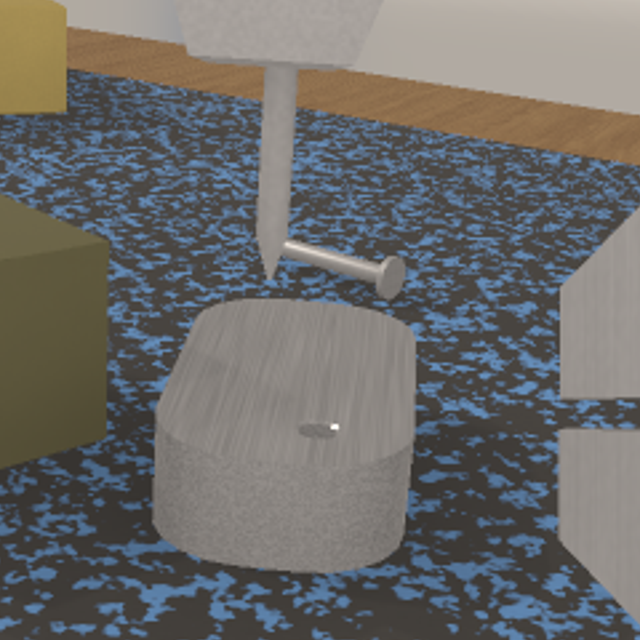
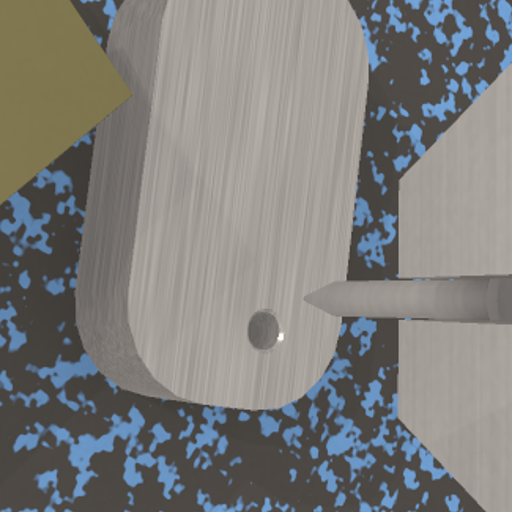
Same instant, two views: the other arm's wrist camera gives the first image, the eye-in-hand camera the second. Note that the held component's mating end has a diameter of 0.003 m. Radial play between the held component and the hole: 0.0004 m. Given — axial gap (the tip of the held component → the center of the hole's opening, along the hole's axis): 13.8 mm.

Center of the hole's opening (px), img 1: (317, 429)
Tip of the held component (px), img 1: (269, 279)
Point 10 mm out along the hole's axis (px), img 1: (325, 332)
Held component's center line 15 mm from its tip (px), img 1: (278, 122)
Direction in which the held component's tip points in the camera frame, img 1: [-0.06, 0.92, 0.39]
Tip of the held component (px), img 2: (305, 298)
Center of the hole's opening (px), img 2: (265, 331)
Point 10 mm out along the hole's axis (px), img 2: (327, 333)
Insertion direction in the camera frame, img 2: [-0.50, 0.01, 0.86]
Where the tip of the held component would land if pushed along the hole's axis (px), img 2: (220, 298)
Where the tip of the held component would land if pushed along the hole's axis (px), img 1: (260, 413)
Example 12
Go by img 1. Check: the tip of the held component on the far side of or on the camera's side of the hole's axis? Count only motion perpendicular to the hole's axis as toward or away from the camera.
Far side
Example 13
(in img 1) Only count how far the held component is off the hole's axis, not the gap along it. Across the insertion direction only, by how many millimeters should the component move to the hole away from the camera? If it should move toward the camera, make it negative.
-2.8 mm
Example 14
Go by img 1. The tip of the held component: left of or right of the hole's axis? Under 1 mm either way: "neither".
Left
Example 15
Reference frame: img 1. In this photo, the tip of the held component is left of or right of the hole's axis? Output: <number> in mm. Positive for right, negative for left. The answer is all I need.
-5.7
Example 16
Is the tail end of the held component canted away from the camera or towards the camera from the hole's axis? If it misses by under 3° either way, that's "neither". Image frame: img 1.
neither
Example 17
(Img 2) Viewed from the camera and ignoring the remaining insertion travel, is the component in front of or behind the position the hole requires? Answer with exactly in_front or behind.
in_front
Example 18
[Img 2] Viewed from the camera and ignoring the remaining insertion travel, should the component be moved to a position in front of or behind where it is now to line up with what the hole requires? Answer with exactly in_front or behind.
behind
